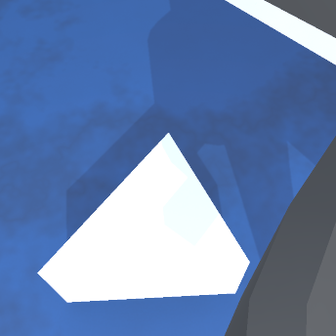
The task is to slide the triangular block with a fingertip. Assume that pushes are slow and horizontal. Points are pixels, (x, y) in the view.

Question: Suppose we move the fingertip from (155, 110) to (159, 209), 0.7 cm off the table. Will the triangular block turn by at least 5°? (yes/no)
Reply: yes
